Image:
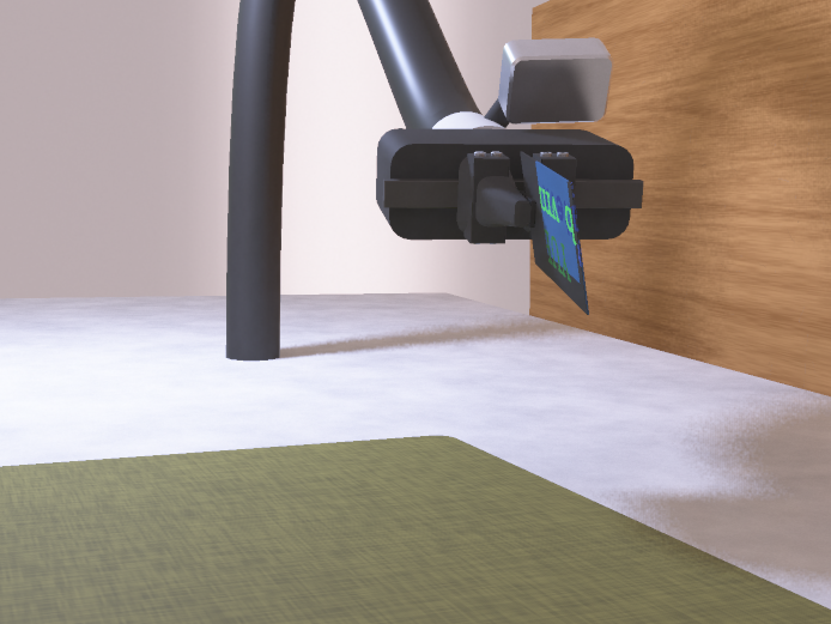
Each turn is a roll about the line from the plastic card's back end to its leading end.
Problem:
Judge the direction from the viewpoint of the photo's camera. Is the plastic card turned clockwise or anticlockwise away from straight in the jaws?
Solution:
Anticlockwise
